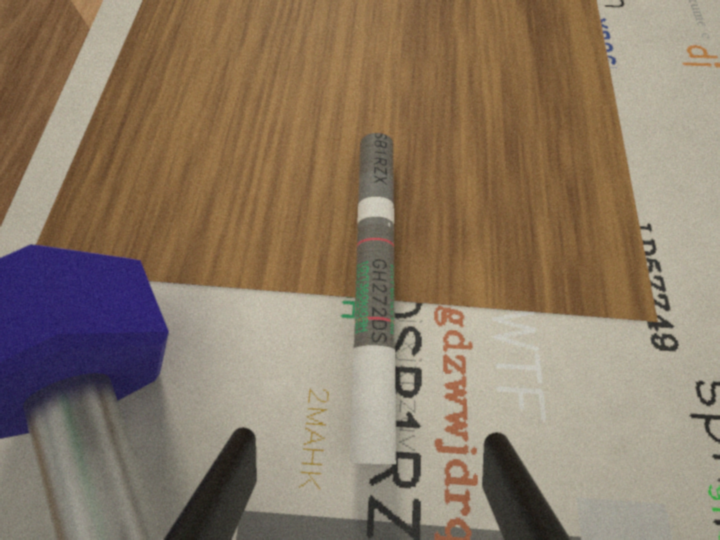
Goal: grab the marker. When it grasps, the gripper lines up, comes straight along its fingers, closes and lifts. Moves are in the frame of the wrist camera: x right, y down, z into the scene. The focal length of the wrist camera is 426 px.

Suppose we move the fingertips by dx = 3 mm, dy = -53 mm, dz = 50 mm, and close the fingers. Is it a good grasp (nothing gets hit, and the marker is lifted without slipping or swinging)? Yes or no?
No
